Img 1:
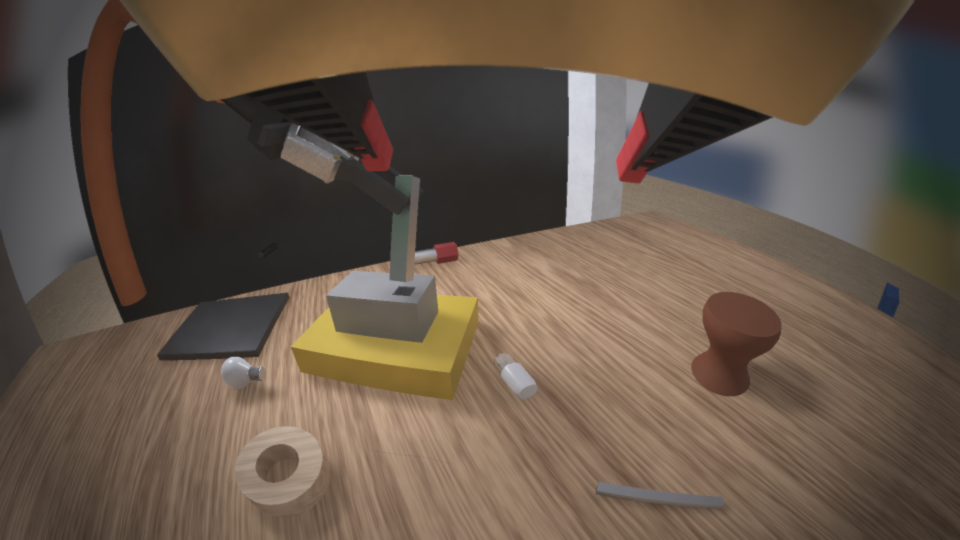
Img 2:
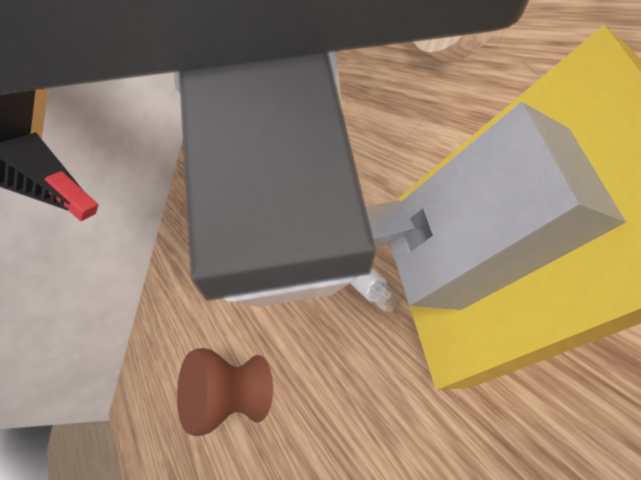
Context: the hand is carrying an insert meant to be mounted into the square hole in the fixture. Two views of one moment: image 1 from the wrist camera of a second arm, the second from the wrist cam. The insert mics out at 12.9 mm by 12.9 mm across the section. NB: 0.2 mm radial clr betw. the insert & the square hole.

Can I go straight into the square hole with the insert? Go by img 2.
No. Tilt the insert's back end 16 degrees toward the top of the picture and 11 degrees away from the viewer, pivoting on its tip. Twist it 4 degrees anticlockwise, as seen from its back end. Shift the insert 1.7 mm toward the bottom of the picture and 1.6 mm toward the viewer. Then slide it straight in.
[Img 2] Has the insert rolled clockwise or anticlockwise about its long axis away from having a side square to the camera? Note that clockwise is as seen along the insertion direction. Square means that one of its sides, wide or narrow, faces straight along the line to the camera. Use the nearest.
anticlockwise
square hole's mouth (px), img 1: [404, 290]
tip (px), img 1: [401, 280]
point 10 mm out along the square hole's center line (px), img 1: [402, 278]
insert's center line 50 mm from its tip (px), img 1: [405, 209]
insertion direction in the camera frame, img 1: [0.04, 0.91, 0.42]
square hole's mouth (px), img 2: [415, 229]
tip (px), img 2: [396, 221]
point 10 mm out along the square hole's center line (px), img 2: [398, 226]
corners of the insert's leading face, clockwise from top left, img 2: [379, 215], [400, 199], [415, 228], [393, 242]
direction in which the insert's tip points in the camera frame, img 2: [0.72, -0.18, 0.67]
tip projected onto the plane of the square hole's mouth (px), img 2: [413, 225]
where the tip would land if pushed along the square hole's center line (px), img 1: [403, 292]
